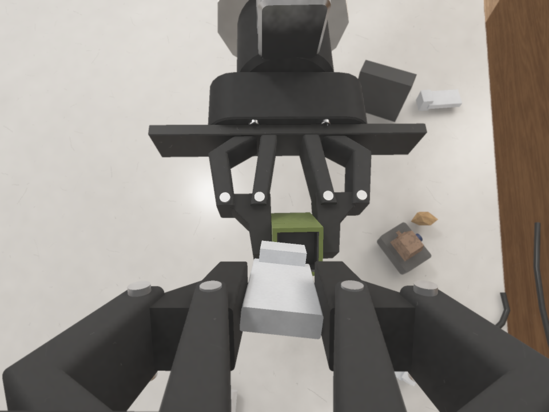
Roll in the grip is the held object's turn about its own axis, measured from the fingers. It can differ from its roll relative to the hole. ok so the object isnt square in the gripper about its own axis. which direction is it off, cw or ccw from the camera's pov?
cw
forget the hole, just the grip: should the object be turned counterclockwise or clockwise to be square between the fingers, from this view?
counterclockwise
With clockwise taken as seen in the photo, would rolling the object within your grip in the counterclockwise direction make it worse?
No
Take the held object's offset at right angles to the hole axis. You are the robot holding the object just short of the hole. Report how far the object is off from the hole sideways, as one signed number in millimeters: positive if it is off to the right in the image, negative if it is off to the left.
-7.4 mm
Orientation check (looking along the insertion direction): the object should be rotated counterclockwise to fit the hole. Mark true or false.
True
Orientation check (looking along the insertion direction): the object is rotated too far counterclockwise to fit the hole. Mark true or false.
False
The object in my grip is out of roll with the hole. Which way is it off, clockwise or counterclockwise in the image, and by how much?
Clockwise, by 6°.
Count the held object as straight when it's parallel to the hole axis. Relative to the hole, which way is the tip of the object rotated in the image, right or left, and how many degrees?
Right, 4 degrees
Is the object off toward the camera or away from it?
toward
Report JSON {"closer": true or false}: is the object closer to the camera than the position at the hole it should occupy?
{"closer": true}
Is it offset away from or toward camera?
Toward
